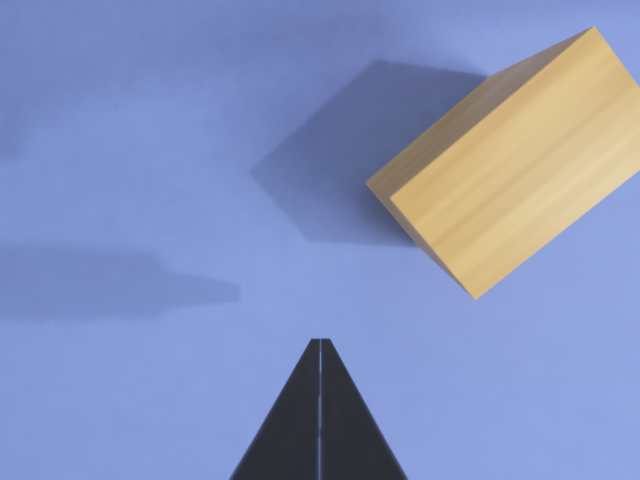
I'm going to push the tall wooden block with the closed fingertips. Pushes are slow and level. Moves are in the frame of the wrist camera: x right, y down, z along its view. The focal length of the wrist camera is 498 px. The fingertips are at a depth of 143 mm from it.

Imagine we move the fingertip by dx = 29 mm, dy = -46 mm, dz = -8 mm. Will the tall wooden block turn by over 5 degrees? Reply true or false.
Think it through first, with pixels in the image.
The push goes from (320, 348) to (427, 185).
In the image, it goes mostly up.
The center of mass is at (483, 166). Projected to the push's height, it's at (505, 167).
The push's line passes left of the center of mass.
Pushing up, left of the center of mass, turns it clockwise.
Answer: true
